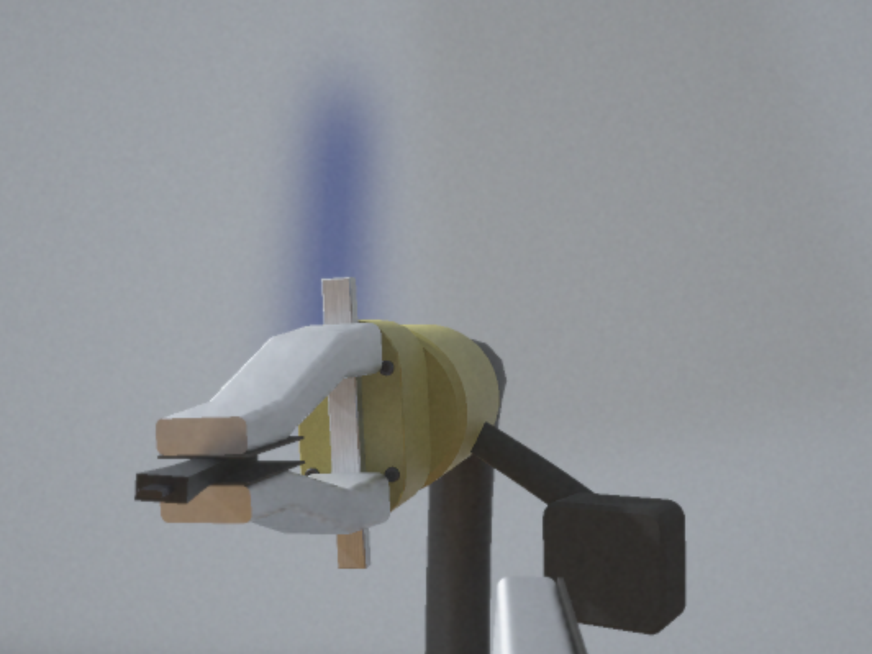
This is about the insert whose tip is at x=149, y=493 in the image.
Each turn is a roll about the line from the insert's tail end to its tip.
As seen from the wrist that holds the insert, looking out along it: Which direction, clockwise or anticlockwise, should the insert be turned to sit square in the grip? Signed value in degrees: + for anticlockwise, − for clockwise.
-6
